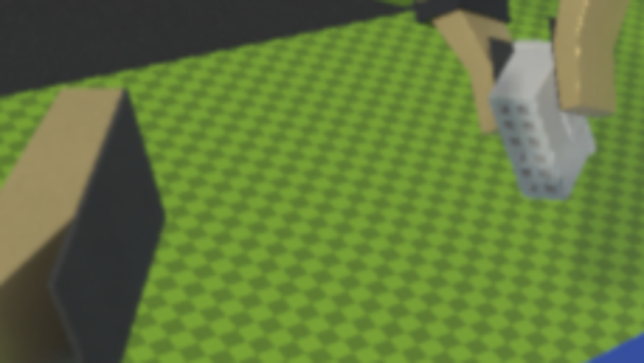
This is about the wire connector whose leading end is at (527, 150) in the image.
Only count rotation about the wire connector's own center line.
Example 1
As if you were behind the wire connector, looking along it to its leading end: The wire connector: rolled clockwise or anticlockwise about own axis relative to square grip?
Anticlockwise
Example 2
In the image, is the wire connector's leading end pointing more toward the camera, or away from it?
Toward
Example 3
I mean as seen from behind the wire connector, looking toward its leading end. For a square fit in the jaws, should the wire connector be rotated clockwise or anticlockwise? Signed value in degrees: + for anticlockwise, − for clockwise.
-18
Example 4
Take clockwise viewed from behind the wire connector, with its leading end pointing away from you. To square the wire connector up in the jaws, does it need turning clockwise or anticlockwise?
Clockwise
